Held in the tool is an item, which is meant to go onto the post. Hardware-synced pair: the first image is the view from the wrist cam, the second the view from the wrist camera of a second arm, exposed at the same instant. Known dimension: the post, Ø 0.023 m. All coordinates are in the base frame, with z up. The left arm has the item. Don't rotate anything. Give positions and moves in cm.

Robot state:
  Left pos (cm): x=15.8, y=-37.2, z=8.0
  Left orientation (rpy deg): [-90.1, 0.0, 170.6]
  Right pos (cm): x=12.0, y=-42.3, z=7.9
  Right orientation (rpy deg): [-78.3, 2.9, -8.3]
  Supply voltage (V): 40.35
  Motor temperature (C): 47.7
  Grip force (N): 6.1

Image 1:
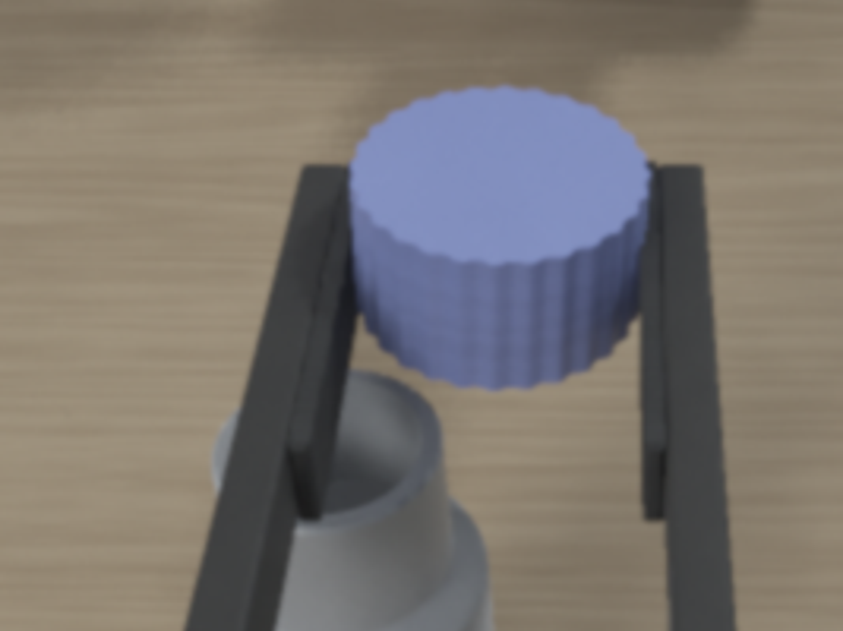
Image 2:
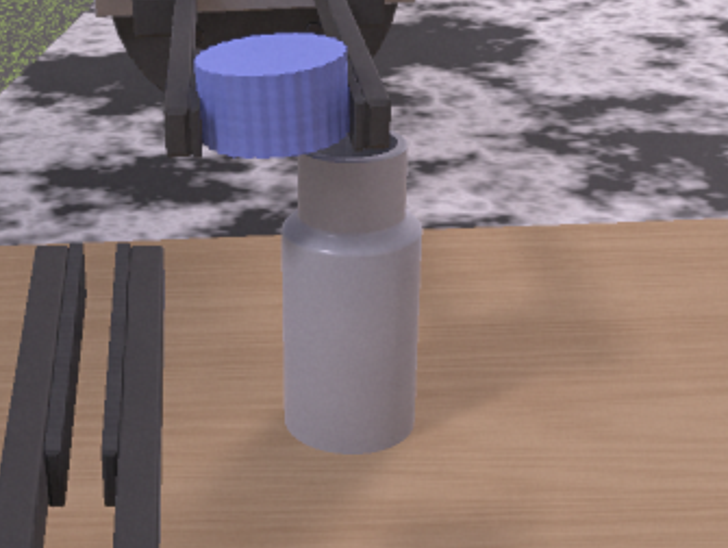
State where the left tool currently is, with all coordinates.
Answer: x=15.8, y=-37.2, z=8.0
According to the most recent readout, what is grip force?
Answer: 6.1 N
